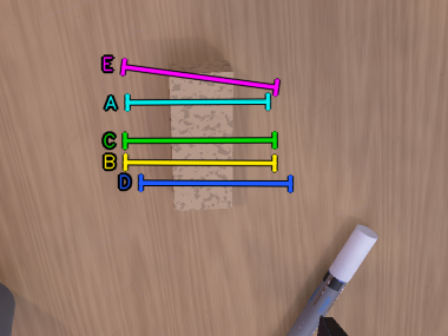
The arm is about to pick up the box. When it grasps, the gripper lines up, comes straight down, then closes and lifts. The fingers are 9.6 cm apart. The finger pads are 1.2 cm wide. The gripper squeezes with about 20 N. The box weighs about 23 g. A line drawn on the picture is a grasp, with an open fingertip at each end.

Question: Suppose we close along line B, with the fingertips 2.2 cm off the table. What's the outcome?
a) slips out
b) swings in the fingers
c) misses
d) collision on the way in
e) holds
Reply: e
